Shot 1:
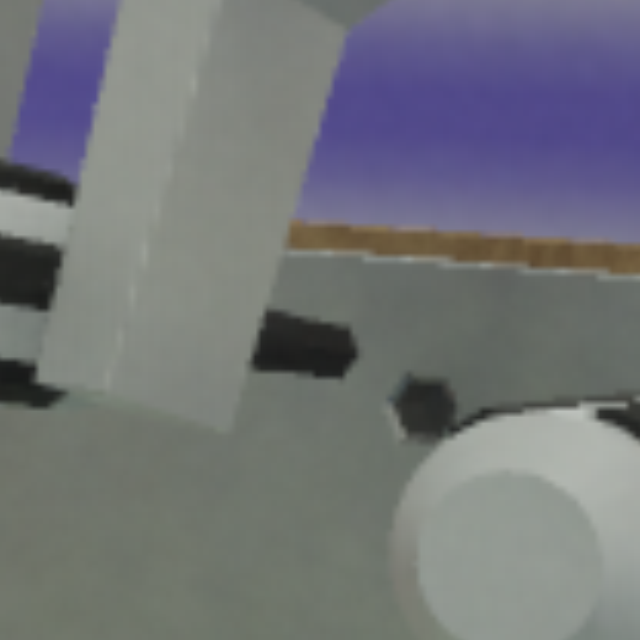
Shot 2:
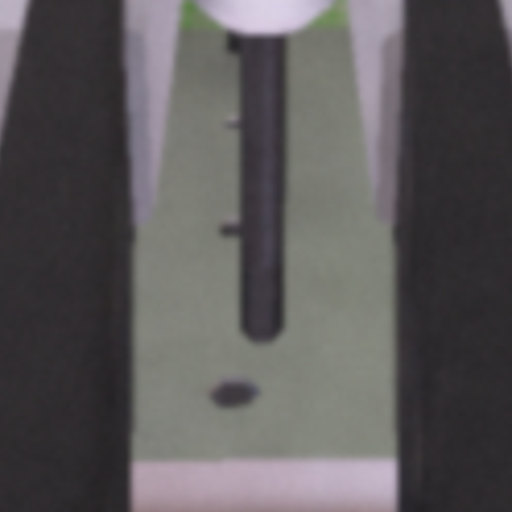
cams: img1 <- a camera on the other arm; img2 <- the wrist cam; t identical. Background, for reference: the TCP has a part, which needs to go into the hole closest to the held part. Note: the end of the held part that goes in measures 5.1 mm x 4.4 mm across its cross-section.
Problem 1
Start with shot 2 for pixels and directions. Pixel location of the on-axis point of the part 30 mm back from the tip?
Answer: (263, 87)
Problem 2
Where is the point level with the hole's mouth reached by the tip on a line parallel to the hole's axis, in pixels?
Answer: (261, 416)
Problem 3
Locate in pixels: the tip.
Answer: (261, 331)
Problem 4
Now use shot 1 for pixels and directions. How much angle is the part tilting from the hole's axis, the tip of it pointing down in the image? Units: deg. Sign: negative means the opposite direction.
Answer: +7
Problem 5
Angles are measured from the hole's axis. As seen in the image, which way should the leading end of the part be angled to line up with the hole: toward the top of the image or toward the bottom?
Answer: top
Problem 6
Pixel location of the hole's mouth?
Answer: (421, 409)
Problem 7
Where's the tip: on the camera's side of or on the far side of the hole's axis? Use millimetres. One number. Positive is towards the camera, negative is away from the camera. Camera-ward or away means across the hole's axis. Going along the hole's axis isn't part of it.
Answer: -2.4
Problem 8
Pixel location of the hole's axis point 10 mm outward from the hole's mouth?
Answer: (366, 414)
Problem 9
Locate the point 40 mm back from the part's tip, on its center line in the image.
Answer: (75, 305)
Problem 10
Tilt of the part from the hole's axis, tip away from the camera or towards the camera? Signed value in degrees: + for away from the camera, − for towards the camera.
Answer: +1
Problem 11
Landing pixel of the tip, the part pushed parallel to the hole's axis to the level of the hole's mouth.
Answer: (391, 348)
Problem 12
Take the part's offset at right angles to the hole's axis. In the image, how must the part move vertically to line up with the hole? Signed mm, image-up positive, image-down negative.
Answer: -5.5 mm
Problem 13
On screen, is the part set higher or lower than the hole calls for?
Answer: higher
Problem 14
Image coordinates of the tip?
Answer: (332, 352)
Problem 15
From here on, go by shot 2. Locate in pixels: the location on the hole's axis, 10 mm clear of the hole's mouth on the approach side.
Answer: (232, 312)
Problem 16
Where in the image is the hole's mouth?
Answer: (232, 391)
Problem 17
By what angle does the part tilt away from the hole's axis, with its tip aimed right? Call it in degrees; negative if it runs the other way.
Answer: 0
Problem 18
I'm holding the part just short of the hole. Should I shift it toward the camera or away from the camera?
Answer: I should shift it away from the camera.
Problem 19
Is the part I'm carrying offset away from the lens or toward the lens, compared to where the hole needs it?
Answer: It's offset toward the lens.
